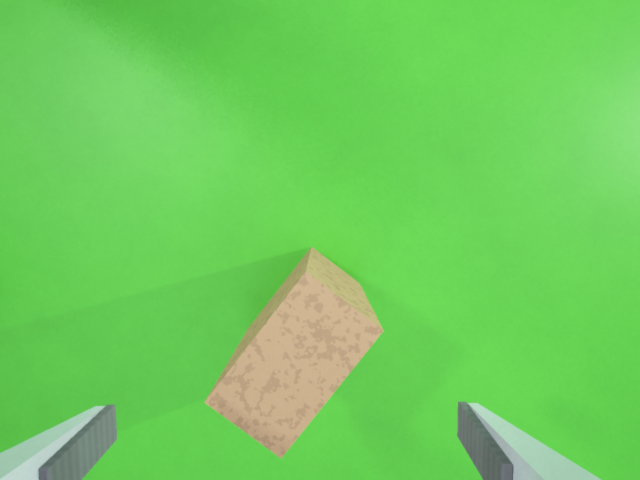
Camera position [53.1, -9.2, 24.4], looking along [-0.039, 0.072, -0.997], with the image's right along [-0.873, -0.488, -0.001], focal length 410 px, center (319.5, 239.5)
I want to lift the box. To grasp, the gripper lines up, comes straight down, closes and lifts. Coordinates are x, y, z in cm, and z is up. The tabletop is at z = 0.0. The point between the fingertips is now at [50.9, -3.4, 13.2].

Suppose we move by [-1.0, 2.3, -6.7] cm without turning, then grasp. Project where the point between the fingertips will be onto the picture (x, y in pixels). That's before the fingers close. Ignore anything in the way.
[294, 395]

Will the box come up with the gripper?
No.

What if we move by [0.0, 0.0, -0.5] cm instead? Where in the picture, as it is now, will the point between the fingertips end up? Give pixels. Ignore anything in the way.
[288, 411]

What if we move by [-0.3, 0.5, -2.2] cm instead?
[293, 401]
